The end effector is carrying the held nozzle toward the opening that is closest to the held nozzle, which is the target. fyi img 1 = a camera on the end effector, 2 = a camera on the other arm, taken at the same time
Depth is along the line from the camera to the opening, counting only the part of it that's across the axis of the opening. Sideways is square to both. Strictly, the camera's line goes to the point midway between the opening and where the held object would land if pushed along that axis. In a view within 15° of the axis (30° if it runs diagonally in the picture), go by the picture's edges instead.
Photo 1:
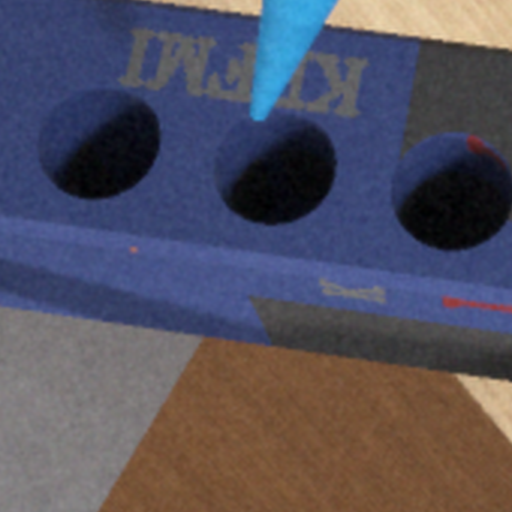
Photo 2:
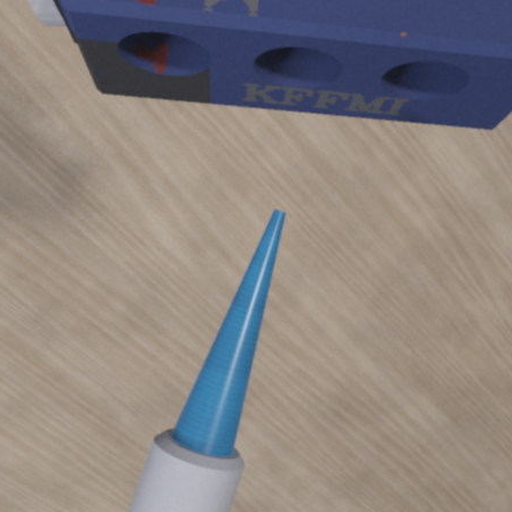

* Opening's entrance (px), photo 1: [274, 166]
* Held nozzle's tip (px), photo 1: [258, 112]
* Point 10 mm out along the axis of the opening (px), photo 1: [263, 133]
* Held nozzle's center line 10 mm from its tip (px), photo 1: [276, 61]
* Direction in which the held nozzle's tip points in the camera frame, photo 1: [-0.27, 0.52, 0.81]
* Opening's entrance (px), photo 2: [298, 68]
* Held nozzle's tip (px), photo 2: [280, 211]
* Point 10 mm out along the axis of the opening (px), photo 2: [294, 131]
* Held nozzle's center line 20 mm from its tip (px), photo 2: [231, 357]
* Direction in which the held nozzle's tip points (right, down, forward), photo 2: [0.31, -0.94, 0.15]
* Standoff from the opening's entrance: 22.4 mm
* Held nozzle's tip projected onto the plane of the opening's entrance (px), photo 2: [289, 60]
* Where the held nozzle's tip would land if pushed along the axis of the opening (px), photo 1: [284, 188]

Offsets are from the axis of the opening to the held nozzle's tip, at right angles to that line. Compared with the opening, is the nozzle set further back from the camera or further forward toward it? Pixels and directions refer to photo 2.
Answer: Further forward

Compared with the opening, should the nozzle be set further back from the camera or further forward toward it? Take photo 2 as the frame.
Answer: Further back

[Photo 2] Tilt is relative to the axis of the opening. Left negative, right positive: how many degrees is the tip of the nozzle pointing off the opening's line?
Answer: 15°

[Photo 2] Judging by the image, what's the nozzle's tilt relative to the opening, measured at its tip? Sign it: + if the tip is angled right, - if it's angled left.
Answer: 15°

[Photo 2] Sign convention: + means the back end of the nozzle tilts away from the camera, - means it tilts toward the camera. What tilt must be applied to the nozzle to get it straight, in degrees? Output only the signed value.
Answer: -9

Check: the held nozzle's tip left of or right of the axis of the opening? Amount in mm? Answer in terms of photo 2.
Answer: 1.3 mm left

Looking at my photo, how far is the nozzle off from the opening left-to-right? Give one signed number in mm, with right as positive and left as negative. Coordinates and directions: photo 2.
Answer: -1.3 mm
